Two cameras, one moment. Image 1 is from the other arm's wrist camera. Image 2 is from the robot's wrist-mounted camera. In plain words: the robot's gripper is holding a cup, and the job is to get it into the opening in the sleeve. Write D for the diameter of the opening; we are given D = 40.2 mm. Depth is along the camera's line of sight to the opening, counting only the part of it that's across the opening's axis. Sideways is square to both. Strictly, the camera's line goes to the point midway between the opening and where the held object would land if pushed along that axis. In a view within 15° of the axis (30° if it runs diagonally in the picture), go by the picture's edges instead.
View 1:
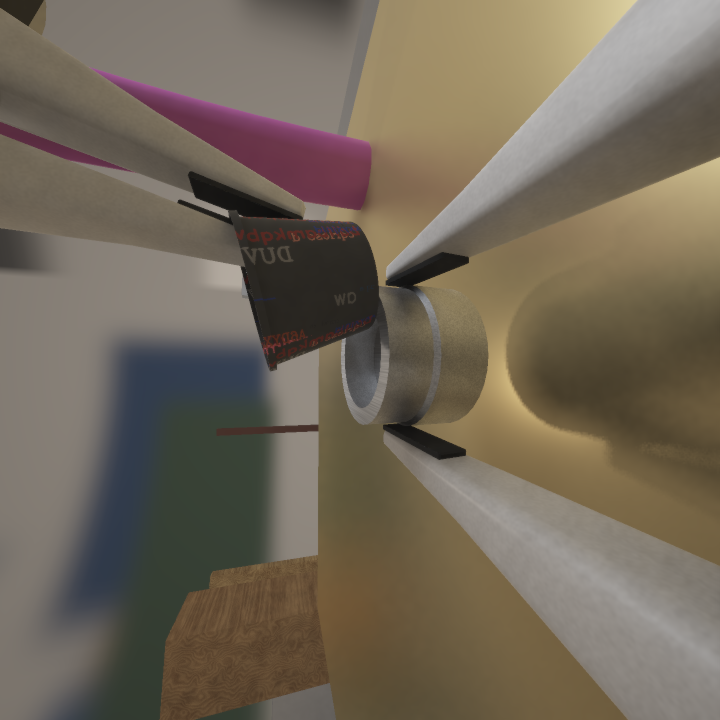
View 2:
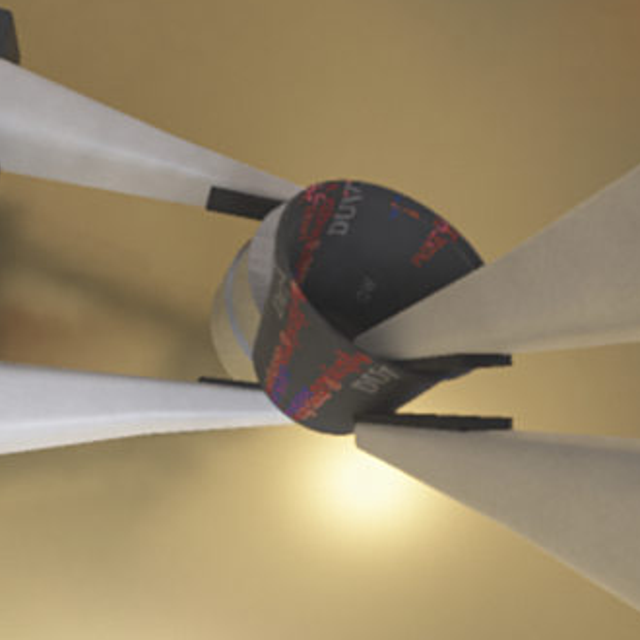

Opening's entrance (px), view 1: (359, 354)
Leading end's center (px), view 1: (354, 279)
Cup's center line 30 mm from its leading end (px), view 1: (268, 294)
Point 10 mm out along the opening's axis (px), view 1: (334, 354)
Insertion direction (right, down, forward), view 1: [0.95, 0.02, 0.31]
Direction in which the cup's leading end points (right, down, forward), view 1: [0.91, -0.25, 0.32]
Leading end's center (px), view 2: (325, 367)
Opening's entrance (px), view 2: (340, 283)
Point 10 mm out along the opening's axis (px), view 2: (358, 265)
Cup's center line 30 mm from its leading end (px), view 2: (383, 287)
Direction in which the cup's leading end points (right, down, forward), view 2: [-0.35, 0.49, 0.80]
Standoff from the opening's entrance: 5.0 mm
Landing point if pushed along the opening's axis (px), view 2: (316, 373)
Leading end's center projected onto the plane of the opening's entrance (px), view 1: (367, 280)
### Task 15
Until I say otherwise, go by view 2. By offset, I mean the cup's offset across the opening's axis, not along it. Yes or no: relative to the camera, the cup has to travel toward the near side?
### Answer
No
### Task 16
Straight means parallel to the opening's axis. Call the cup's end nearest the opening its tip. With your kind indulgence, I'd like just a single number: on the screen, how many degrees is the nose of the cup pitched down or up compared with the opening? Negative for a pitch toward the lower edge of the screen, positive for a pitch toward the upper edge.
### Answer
-11.5°
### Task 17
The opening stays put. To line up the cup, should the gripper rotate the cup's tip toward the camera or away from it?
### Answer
Rotate the tip 9.9° away from the camera.
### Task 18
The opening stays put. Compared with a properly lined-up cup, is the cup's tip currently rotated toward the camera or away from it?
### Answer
The tip is rotated 9.9° toward the camera.
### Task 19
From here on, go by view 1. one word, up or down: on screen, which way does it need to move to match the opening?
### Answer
down
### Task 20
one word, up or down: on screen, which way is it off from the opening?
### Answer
up
